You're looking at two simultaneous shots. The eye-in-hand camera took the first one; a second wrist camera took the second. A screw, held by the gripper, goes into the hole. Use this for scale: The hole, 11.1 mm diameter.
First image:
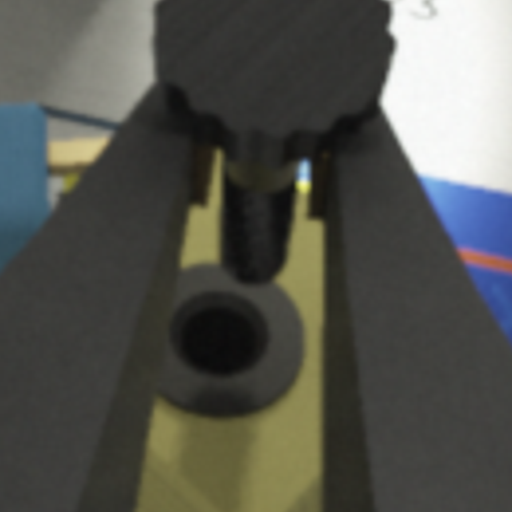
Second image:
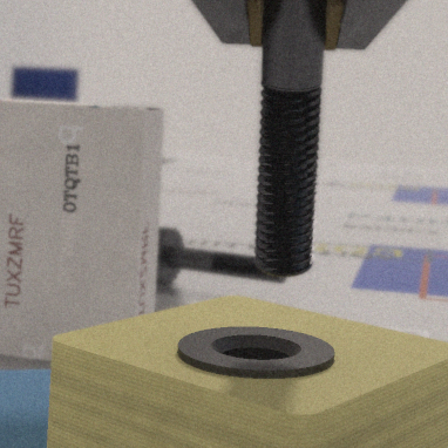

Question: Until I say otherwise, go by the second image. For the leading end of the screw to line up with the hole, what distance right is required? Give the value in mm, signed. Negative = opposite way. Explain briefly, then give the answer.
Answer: Tip at (283, 263), hole at (256, 346)
Gap along the axis ≈ 12.5 mm
Pushed straight in, it lands at (280, 340)
Its miss has a component of 23.8 px right
Scale that way ≈ 6.2 px/mm
Offset = 23.8 / 6.2 = 3.8 mm
Answer: -3.8

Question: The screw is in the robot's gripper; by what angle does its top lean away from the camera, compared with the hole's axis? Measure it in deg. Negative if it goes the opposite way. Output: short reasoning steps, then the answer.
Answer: If it were straight, the screw would be seen about 79° from end-on
It's seen about 61° from end-on
Its top leans 79 - 61 = 18° closer to the camera, so its tip points farther from the camera
Answer: -18

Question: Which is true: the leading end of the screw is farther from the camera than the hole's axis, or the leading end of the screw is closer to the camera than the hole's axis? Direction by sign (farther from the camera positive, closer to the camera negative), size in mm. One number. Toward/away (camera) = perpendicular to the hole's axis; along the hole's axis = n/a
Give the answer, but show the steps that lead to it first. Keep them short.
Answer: The second image: tip at (283, 263), hole at (256, 346)
The first image: tip at (253, 252), hole at (219, 332)
Let g be the gap along the axis, d the offset away from the second image's camera, and s the offset to the right in the second image
s ≈ 3.8 mm
In the second image it looks 13.3 mm out along the axis: 0.97 g + 0.26 d = 13.3
In the first image it looks 10.8 mm out along the axis: 0.58 g + 0.82 d - 0.02 s = 10.8
Solving: g = 12.5 mm, d = 4.4 mm
Answer: 4.4
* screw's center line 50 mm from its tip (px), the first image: (269, 76)
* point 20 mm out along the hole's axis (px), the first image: (225, 240)
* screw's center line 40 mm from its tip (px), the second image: (294, 28)
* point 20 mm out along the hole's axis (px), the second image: (261, 220)
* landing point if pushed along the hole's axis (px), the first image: (247, 308)

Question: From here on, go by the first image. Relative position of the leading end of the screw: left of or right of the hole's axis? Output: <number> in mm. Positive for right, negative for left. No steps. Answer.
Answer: 3.9

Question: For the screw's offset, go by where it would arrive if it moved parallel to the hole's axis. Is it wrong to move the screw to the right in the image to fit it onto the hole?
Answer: Yes

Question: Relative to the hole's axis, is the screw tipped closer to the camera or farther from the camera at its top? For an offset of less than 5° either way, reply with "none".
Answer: closer
